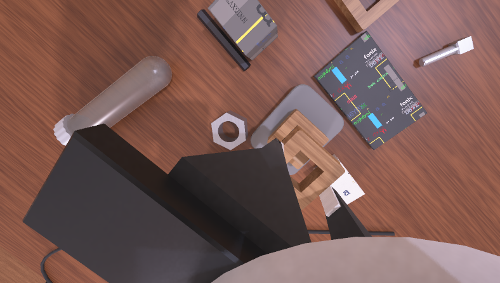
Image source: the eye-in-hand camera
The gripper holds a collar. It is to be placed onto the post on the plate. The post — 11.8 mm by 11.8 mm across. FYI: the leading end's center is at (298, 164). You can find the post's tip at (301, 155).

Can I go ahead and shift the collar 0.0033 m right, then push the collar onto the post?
Yes. It's already straight, so go ahead.
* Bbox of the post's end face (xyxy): [289, 144, 313, 166]
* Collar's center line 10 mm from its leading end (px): (300, 170)
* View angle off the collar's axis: 22°
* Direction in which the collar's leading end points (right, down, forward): [0.10, -0.28, 0.95]
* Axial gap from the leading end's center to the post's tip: 0.0084 m
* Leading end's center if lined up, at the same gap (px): (302, 159)
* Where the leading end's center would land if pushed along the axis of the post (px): (297, 160)
